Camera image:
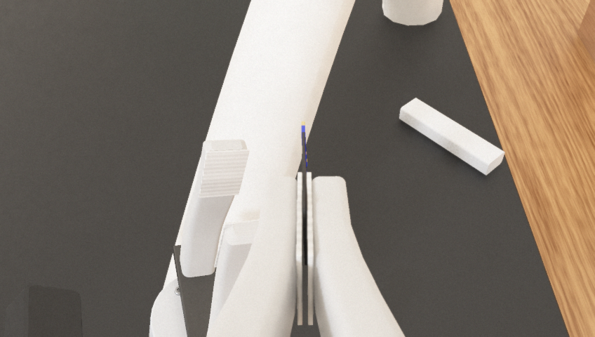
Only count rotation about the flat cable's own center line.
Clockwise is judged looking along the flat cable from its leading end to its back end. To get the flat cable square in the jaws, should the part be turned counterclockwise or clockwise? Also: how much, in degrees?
2° counterclockwise
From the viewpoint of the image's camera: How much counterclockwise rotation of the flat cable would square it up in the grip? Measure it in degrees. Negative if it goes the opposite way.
-2
